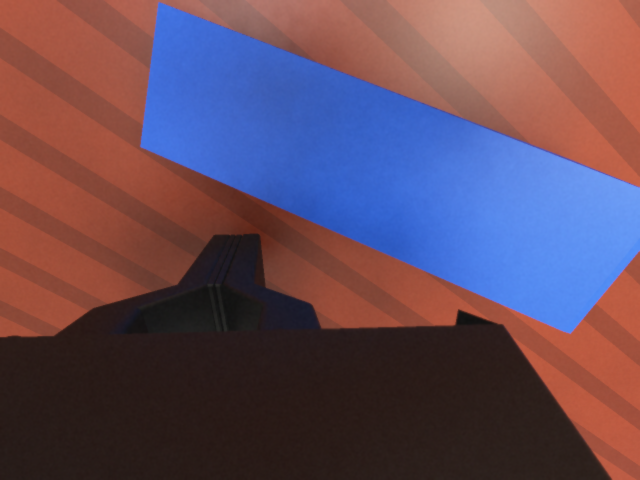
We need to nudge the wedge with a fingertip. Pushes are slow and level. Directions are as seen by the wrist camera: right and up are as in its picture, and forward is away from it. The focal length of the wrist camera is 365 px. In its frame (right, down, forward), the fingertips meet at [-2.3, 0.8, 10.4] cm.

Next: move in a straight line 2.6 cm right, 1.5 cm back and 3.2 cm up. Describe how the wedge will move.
It slides, and turns clockwise by about 30° (seen from above).

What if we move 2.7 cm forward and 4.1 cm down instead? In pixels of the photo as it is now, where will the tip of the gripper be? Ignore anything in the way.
[257, 375]
